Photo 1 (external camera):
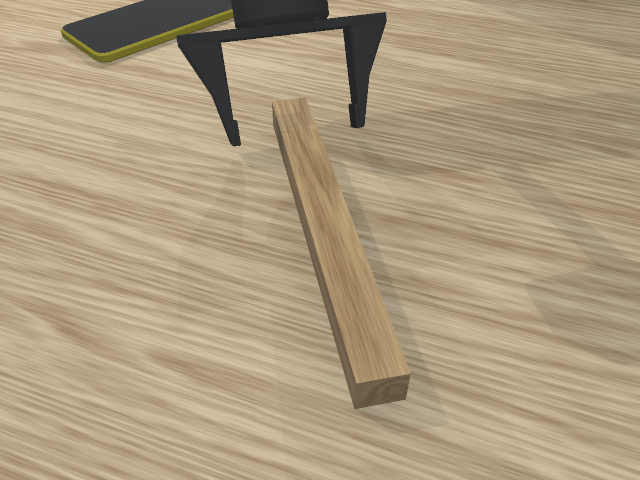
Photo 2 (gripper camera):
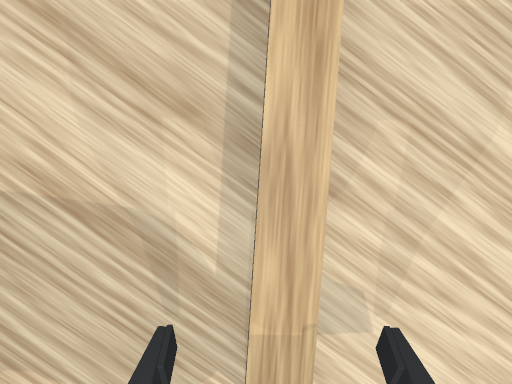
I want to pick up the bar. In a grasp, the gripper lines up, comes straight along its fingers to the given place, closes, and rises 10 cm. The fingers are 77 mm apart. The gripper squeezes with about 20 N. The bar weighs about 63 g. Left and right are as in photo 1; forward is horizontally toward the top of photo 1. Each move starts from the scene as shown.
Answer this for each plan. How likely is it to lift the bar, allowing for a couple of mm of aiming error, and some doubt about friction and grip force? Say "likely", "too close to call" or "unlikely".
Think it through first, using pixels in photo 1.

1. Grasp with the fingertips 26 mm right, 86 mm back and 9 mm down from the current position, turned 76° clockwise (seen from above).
Open fingertips: (308, 197) and (378, 279)
Their height above the table: 0 mm
Way in: a finger hits the bar at (328, 159).
Answer: unlikely

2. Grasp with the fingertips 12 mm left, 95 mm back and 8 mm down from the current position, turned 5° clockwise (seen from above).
Open fingertips: (201, 253) and (339, 236)
Their height above the table: 1 mm
Way in: a finger hits the bar at (337, 190).
Answer: unlikely
